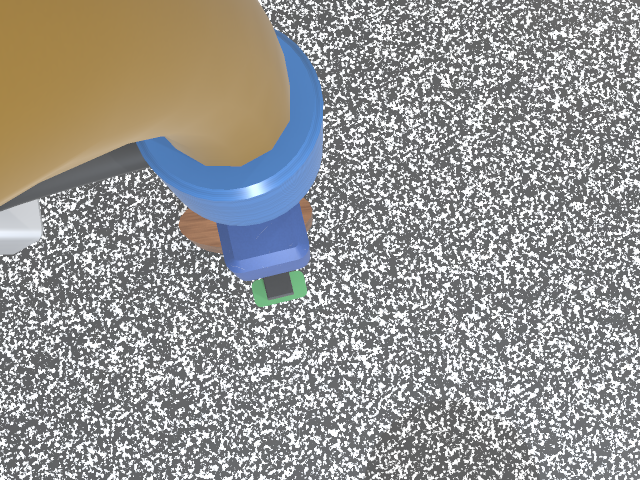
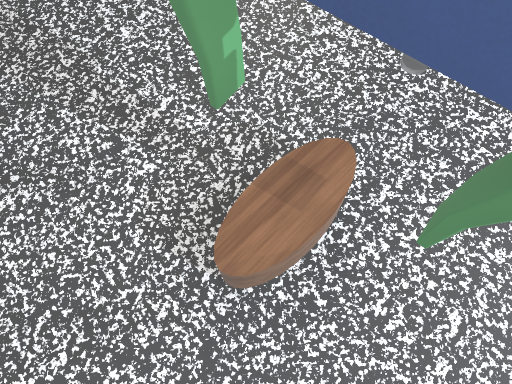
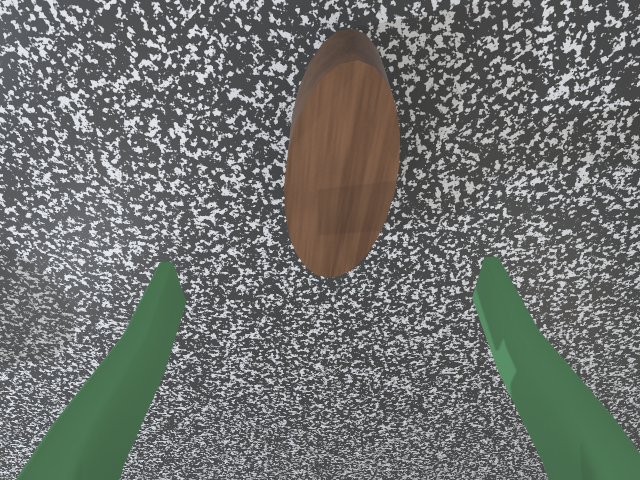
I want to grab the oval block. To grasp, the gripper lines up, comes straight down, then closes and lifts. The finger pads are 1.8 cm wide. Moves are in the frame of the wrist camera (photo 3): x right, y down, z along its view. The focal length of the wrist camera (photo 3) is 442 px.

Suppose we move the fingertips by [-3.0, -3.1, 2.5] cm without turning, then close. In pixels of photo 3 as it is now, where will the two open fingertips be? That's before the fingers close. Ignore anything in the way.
[118, 187] and [366, 182]

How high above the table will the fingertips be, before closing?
1.7 cm

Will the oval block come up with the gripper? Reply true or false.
false

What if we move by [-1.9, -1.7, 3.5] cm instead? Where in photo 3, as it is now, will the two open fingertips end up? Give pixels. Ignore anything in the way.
[159, 229] and [393, 225]

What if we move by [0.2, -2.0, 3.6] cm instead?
[214, 221] and [447, 217]
